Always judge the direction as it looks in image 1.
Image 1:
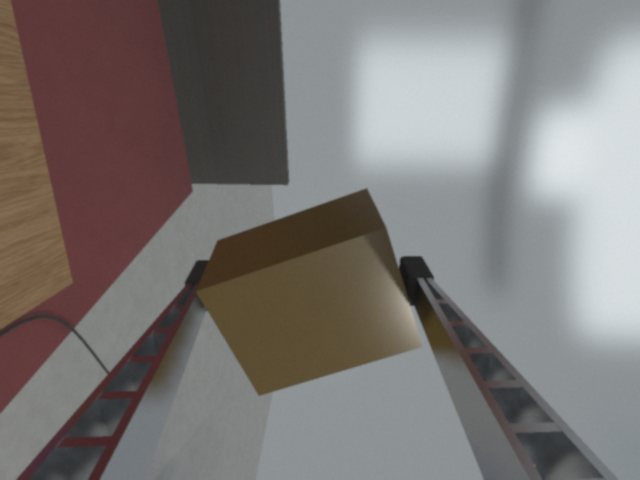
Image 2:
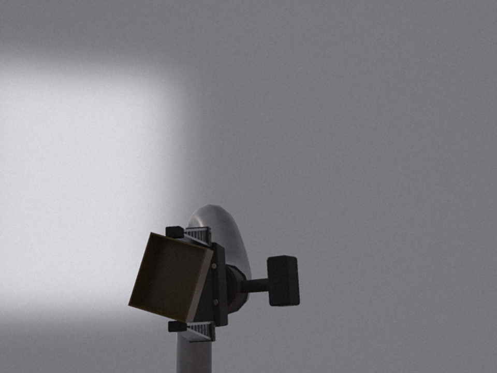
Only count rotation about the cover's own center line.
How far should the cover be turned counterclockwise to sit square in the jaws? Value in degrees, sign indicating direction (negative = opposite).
-19
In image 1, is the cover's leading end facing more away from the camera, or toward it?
away
